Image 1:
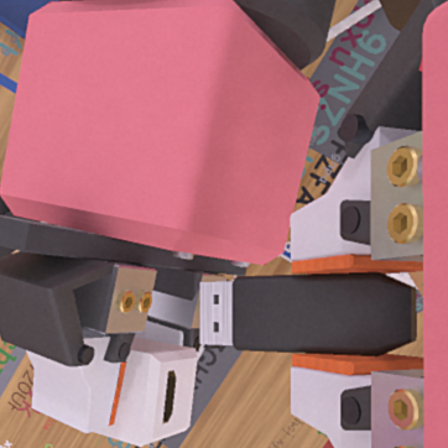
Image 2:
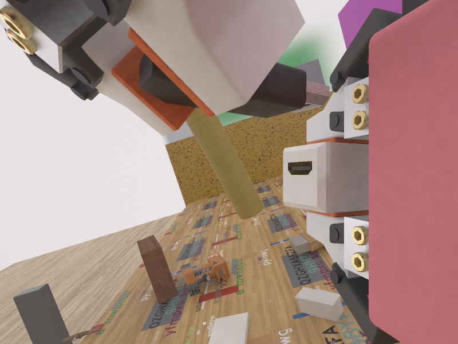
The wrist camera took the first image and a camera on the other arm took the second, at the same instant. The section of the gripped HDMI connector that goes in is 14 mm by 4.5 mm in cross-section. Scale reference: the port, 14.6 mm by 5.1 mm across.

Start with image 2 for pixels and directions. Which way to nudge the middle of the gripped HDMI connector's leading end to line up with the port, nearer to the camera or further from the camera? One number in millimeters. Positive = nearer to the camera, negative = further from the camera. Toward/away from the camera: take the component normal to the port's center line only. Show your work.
Image 2: tip at [309, 101], port at [299, 168]
Image 1: tip at [204, 313], port at [169, 396]
Let g be the gap along the axis, d the offset away from image 2's camera, and s the offset downward in image 2
s ≈ -21.3 mm
In image 2 it looks -2.3 mm out along the axis: 0.79 g + 0.61 d + 0.08 s = -2.3
In image 1 it looks -20.3 mm across the axis (down is positive): 1.0 d - 0.09 s = -20.3
Solving: g = 16.4 mm, d = -22.2 mm
Final answer: -22.2

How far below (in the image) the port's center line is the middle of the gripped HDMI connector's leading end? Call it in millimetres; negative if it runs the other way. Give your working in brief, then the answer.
Tip at [309, 101], port at [299, 168]
Gap along the axis ≈ 16.4 mm
Pushed straight in, it lands at [352, 107]
Its miss has a component of 63.1 px toward the top of the picture
Scale that way ≈ 2.96 px/mm
Offset = 63.1 / 2.96 = 21.3 mm
Final answer: -21.3

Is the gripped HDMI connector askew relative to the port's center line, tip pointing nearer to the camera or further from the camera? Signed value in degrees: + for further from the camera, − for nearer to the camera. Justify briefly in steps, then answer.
If it were straight, the gripped HDMI connector would be seen about 52° from end-on
It's seen about 45° from end-on
Its tail end leans 52 - 45 = 7° nearer to the camera, so its tip points further from the camera
Final answer: 7
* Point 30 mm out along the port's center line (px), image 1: [275, 422]
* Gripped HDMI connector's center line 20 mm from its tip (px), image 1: [288, 313]
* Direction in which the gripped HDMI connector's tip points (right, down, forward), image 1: [-0.83, 0.00, 0.56]
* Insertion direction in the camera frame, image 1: [-0.83, -0.12, 0.55]
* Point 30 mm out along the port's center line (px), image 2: [227, 167]
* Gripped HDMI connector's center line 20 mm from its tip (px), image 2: [249, 88]
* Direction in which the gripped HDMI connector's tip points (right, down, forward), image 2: [0.86, 0.01, 0.52]
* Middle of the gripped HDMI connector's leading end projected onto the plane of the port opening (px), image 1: [144, 304]
